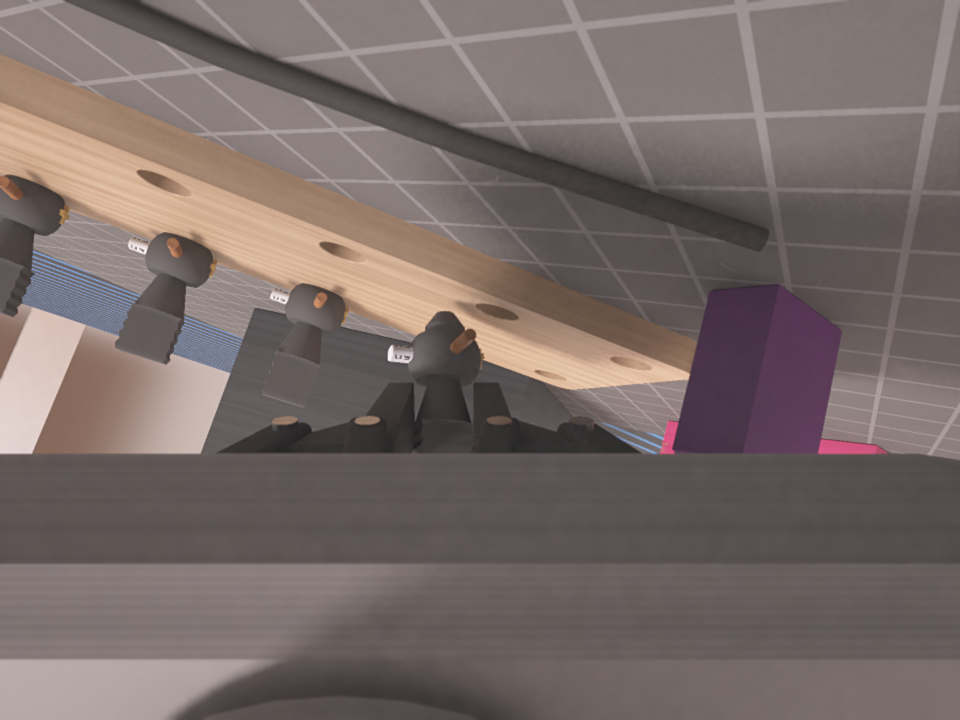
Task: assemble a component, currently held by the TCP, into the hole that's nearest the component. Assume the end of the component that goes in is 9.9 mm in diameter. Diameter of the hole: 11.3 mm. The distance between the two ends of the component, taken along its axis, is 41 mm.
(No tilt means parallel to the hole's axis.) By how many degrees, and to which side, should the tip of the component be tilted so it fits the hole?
16° to the right

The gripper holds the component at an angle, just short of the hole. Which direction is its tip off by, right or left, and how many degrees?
Left, 16 degrees

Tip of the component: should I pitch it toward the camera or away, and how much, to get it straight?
Toward, 8°

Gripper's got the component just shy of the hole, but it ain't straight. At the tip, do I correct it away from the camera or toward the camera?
Toward

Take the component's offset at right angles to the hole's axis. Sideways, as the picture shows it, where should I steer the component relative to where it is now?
Further right
